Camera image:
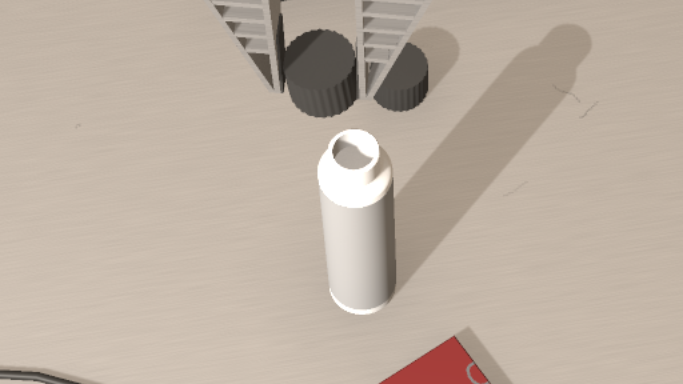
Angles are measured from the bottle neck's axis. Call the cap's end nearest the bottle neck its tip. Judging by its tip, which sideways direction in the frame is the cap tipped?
Right
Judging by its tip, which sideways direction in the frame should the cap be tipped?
Left
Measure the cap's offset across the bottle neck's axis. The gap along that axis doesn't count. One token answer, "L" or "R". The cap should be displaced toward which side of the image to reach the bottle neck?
R
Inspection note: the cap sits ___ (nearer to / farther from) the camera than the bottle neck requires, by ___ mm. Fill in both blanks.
Farther from, 7.7 mm
